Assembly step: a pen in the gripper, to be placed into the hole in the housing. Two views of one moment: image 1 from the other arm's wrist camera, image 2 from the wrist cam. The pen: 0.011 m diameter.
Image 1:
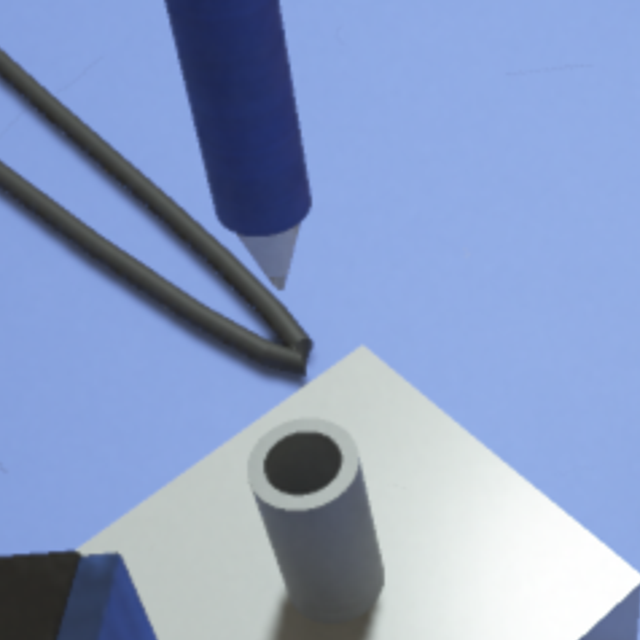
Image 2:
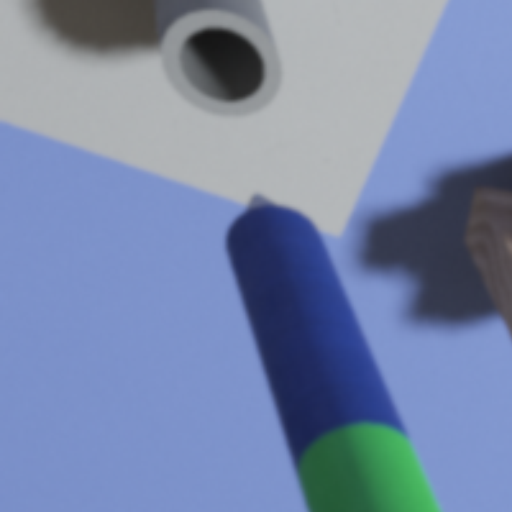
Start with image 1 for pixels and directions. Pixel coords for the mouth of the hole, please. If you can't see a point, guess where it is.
(303, 462)
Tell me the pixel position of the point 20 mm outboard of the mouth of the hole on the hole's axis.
(278, 377)
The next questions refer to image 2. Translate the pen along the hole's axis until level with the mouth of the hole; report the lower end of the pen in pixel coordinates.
(232, 86)
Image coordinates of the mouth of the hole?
(223, 65)
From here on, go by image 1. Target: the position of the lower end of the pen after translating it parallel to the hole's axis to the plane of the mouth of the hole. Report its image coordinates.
(326, 464)
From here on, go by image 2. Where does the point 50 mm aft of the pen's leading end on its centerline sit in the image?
(338, 416)
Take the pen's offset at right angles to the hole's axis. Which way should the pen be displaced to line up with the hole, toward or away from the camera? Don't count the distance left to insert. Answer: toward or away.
toward
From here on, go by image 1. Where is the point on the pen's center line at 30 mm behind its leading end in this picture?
(238, 82)
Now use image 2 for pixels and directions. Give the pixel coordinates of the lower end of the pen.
(257, 197)
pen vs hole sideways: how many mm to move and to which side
0.6 mm, left
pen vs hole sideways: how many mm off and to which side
0.6 mm, right
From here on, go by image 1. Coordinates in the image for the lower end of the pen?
(280, 287)
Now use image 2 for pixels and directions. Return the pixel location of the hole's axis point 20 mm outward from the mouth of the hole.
(234, 117)
